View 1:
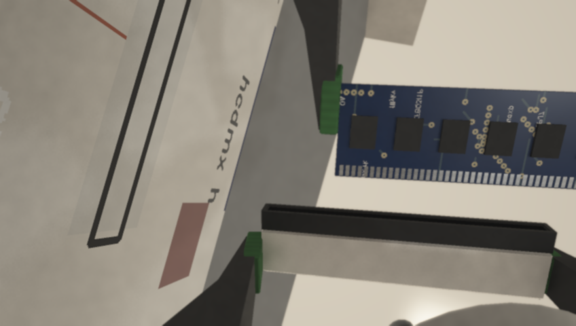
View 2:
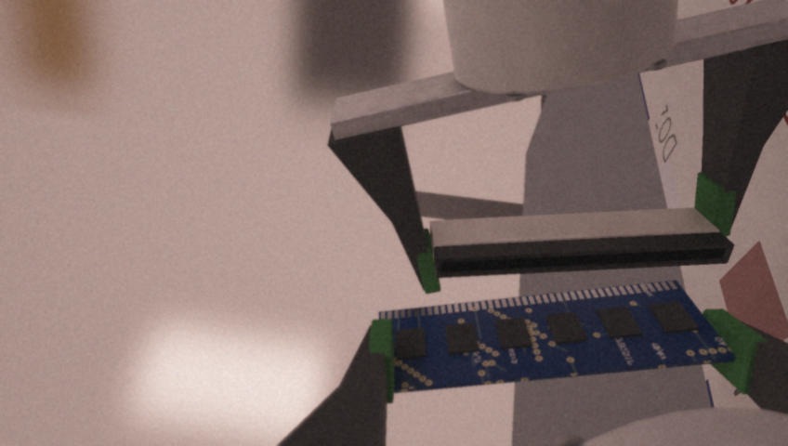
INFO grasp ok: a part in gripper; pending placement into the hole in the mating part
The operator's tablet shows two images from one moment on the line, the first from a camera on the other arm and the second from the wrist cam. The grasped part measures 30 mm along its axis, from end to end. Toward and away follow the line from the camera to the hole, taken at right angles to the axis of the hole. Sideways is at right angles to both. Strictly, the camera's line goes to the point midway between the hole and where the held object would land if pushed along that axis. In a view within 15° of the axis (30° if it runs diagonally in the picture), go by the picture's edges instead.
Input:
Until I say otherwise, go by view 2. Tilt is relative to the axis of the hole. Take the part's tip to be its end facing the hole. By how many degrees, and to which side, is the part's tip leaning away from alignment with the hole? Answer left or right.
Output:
2 degrees, right
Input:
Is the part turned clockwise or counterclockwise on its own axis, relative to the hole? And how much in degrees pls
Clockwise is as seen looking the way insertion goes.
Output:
6° counterclockwise
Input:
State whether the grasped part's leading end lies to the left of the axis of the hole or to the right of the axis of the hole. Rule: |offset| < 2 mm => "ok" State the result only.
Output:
Left
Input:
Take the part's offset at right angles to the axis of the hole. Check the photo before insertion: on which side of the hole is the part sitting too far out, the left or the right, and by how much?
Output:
The left, 20.8 mm
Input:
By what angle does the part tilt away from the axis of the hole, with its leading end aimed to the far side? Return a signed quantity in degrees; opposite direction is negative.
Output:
1
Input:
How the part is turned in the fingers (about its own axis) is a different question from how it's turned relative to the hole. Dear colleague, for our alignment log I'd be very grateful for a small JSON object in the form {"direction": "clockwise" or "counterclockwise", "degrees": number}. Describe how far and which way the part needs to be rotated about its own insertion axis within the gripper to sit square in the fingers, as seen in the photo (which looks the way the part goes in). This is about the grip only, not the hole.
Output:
{"direction": "clockwise", "degrees": 6}
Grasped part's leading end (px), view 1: (469, 183)
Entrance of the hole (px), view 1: (398, 216)
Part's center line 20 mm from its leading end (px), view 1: (480, 122)
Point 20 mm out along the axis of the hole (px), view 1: (403, 159)
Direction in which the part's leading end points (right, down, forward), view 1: [-0.03, 0.96, 0.27]
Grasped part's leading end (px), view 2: (524, 297)
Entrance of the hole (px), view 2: (584, 261)
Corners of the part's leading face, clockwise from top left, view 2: (385, 310), (668, 280), (667, 284), (386, 314)
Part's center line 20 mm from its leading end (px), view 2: (541, 346)
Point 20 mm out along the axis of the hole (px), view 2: (609, 303)
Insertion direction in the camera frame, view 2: [-0.03, -0.52, 0.85]
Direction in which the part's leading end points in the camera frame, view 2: [0.00, -0.52, 0.85]
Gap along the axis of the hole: 12.3 mm
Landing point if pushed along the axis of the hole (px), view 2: (514, 272)
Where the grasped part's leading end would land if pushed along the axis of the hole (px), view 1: (464, 217)
